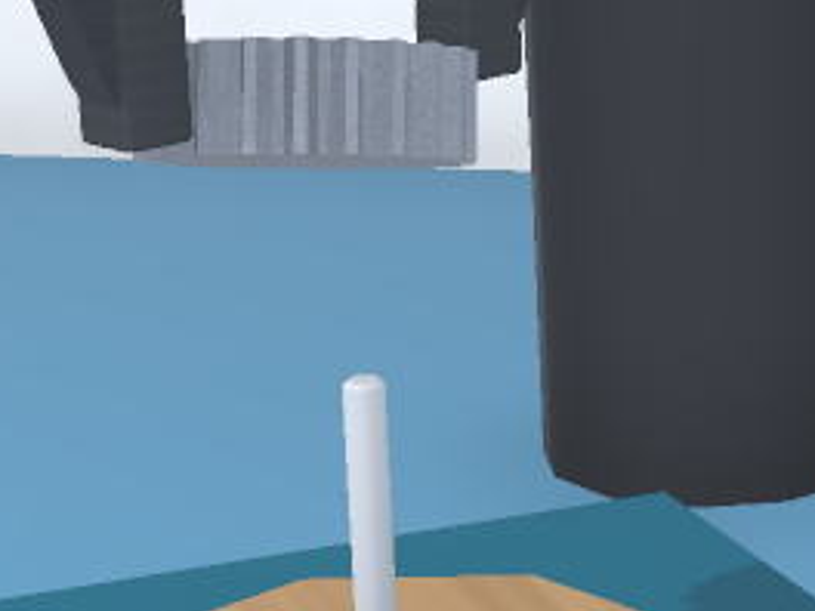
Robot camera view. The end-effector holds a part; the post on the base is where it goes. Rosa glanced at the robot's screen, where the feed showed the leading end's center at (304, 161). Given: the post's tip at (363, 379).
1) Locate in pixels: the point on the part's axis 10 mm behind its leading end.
(305, 81)
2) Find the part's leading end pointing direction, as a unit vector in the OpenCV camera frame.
[-0.01, 1.00, 0.03]
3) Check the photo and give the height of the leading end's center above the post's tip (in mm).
26.4 mm
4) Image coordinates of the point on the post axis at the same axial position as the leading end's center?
(352, 172)
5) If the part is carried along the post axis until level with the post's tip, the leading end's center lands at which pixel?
(316, 364)
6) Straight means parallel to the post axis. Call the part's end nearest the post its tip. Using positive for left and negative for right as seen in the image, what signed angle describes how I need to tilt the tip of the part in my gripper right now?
-3.8°
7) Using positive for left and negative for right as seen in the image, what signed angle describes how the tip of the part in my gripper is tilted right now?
3.8°
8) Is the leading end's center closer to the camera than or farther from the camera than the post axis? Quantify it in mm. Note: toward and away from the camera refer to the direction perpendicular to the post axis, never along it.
farther, 7.8 mm
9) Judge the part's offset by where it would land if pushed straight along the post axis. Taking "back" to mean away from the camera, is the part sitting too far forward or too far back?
too far back
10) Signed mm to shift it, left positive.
-5.8 mm
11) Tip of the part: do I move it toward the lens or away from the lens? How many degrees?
Away from the lens, 14.7°
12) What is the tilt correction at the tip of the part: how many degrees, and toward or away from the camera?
14.7° away from the camera
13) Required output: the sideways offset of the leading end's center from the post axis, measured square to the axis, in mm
9.7 mm
